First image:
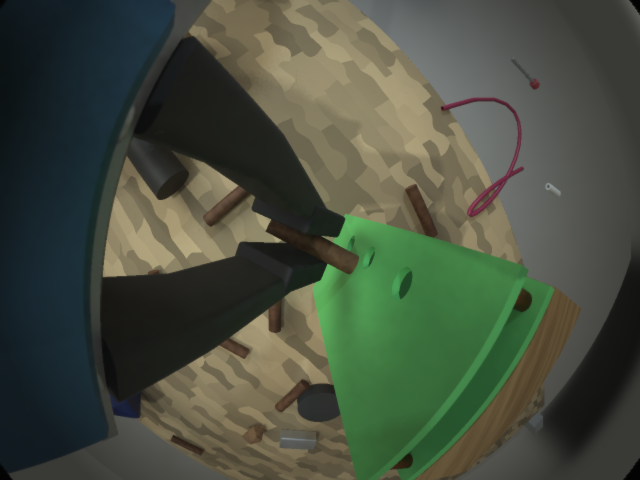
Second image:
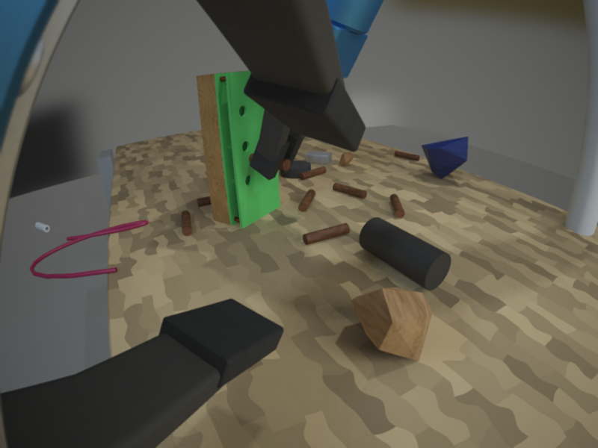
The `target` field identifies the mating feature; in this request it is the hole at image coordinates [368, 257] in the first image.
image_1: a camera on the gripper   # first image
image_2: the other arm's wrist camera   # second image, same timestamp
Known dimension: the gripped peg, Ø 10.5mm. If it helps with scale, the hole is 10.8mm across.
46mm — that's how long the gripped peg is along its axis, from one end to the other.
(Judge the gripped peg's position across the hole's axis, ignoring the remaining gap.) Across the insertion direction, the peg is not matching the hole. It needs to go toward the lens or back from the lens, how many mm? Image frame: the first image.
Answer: Toward the lens, 15 mm.
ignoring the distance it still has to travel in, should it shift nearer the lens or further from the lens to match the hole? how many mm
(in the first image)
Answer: nearer the lens, 15 mm
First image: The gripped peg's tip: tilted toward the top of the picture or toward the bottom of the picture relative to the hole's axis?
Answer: down
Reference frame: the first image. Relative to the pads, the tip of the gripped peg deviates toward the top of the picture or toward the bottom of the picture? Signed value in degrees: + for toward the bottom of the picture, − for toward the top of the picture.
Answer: 7
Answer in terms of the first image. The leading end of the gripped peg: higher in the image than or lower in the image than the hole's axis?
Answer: lower
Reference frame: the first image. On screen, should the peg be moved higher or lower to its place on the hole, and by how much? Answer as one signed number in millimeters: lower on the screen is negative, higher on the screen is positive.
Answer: +6 mm
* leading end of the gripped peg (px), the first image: (353, 265)
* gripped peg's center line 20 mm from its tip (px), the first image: (318, 246)
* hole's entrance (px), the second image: (245, 146)
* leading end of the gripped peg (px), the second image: (252, 158)
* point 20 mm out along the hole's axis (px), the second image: (261, 148)
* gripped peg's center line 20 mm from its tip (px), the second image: (266, 161)
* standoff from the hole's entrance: 1 mm
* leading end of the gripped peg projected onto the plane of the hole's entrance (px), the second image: (252, 158)
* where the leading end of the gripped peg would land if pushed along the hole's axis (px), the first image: (354, 265)
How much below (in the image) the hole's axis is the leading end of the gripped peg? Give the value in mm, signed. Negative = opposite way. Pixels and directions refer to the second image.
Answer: 11
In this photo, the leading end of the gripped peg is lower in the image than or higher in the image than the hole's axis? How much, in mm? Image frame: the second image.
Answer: lower, 11 mm
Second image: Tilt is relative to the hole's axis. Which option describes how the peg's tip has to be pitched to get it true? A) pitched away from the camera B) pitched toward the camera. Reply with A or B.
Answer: B
